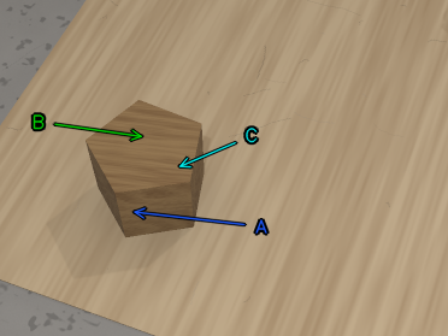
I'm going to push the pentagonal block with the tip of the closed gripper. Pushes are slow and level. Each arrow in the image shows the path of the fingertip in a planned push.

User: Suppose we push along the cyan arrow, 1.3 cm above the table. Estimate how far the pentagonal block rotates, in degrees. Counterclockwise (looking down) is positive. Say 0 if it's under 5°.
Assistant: 0
